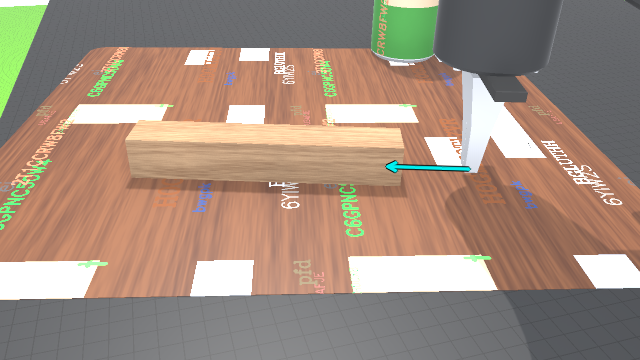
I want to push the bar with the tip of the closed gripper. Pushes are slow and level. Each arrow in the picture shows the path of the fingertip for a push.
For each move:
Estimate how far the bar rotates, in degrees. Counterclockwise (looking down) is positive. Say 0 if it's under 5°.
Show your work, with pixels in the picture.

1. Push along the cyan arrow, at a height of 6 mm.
Center of mass: (267, 152)
Path: (468, 169) to (387, 166)
The line of the push goes through the center of mass.
That leaves almost no lever to turn it.
Answer: 0
